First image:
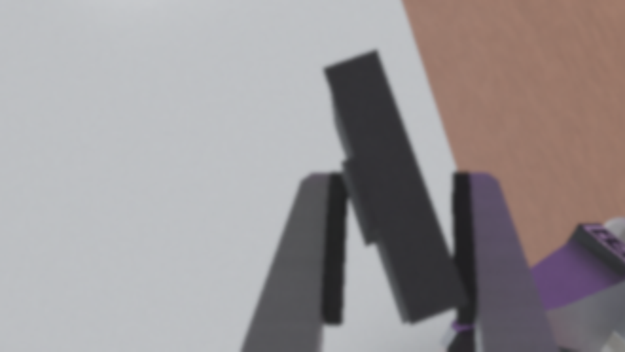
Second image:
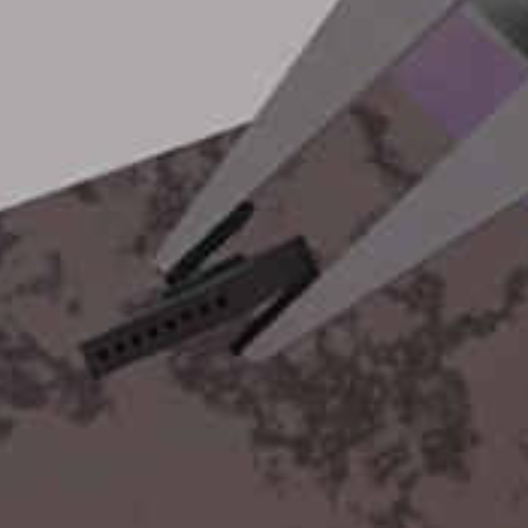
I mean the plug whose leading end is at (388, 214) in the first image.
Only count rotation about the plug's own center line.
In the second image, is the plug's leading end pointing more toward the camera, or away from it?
toward
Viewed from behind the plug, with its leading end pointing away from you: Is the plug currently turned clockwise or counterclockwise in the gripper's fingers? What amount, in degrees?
counterclockwise, 20 deg
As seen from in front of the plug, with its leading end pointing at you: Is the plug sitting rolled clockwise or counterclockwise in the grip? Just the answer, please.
clockwise
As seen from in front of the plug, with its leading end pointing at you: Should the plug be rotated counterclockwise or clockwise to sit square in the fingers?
counterclockwise
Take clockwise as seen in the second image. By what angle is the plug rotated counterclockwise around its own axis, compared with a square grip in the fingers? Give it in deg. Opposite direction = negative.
-20
